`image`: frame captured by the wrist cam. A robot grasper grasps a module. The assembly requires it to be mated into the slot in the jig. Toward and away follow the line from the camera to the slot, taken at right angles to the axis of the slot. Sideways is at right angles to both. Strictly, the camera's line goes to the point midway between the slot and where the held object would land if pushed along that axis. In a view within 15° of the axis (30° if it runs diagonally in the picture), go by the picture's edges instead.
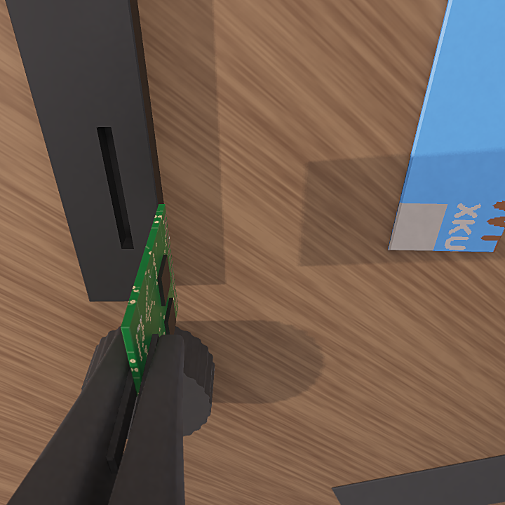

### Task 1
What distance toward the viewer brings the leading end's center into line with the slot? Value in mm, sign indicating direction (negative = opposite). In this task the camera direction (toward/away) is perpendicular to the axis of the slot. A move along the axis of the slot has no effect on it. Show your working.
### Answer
Leading end at (169, 259), slot at (116, 193)
Gap along the axis ≈ 9.0 mm
Pushed straight in, it lands at (173, 240)
Its miss has a component of 26.3 px away from the viewer
Scale that way ≈ 2.97 px/mm
Offset = 26.3 / 2.97 = 8.9 mm
Answer: 8.9
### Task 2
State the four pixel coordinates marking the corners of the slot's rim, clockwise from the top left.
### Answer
(96, 127), (111, 127), (134, 248), (121, 248)
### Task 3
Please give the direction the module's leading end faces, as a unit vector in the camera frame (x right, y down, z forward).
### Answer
[0.00, -0.60, 0.80]
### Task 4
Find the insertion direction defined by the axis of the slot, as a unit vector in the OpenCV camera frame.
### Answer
[0.00, -0.60, 0.80]
